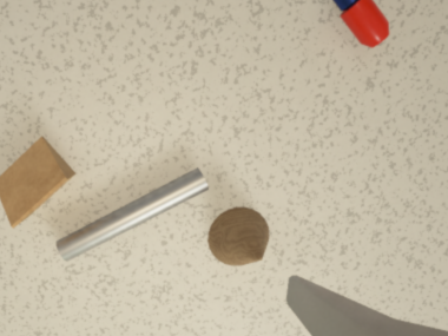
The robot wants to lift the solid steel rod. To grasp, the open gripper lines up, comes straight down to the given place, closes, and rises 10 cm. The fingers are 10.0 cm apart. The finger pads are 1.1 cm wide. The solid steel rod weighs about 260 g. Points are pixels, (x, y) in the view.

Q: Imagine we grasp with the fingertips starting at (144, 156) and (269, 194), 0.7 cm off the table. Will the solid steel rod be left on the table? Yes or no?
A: Yes
